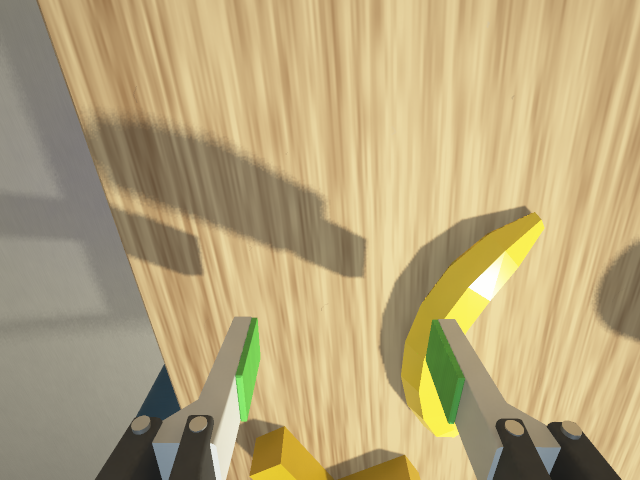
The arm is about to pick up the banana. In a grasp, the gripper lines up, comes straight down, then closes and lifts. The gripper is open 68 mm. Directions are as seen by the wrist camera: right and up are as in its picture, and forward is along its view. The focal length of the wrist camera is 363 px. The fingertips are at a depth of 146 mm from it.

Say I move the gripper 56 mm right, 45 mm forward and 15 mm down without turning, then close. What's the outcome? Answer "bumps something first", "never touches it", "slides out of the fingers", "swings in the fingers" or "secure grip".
secure grip

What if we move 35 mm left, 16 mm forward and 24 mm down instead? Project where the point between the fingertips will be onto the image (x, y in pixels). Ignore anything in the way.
(263, 382)

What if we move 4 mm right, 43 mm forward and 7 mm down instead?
(346, 330)

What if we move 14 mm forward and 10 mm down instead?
(341, 353)

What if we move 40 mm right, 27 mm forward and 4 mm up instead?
(423, 315)

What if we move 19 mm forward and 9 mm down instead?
(341, 346)

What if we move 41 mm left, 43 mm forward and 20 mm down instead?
(259, 354)

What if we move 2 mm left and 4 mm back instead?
(339, 341)

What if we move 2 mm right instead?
(349, 337)
